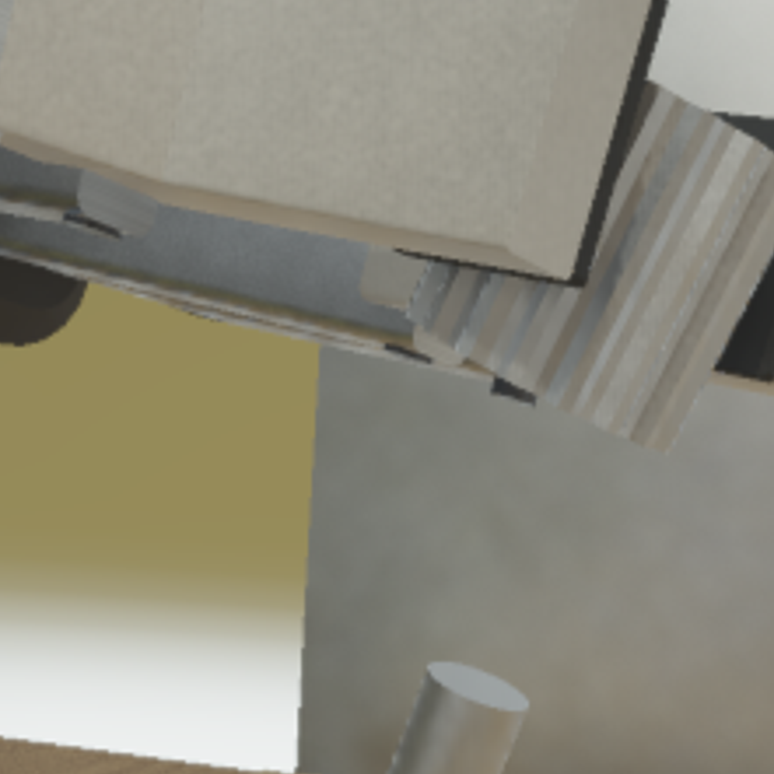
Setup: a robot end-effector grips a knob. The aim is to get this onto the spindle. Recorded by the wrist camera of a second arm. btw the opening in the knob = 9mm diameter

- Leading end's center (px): (538, 382)
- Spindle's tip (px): (478, 685)
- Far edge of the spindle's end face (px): (483, 671)
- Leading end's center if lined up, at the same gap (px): (593, 394)
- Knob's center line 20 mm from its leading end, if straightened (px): (647, 95)
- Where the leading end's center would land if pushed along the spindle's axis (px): (424, 686)
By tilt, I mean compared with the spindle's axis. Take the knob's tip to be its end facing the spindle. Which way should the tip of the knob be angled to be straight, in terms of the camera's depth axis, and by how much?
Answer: Away from the camera, 3°
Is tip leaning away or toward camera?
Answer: toward
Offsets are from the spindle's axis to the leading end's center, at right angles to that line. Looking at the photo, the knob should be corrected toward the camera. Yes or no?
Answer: No
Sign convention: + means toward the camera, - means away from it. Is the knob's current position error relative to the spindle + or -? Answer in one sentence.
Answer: The error is +.
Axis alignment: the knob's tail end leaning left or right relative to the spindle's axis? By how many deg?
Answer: Right, 5°
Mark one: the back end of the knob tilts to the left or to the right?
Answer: right
